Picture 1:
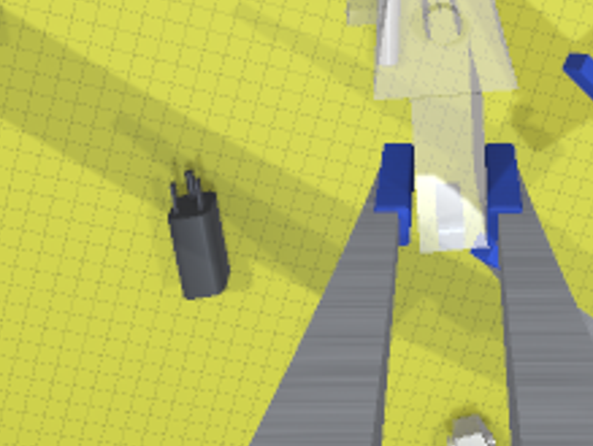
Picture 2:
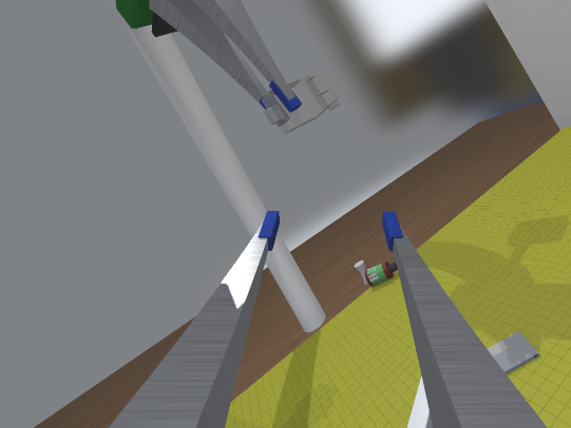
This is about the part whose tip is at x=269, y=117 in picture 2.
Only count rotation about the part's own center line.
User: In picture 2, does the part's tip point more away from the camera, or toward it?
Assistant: Toward

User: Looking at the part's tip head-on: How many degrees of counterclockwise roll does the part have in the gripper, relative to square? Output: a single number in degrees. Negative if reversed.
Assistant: -4
